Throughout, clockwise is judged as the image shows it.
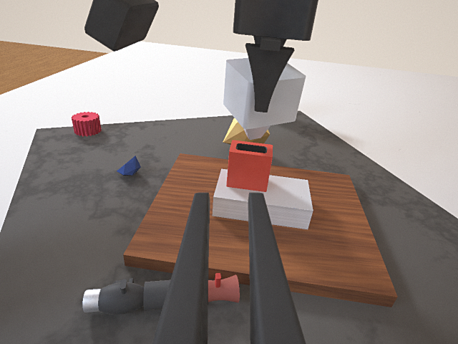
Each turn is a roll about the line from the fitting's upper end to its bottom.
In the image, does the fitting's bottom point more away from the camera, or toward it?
Away
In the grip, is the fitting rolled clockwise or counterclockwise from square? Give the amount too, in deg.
Counterclockwise, 31°
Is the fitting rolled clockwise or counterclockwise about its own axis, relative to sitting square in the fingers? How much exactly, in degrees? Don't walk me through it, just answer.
Counterclockwise, 31°
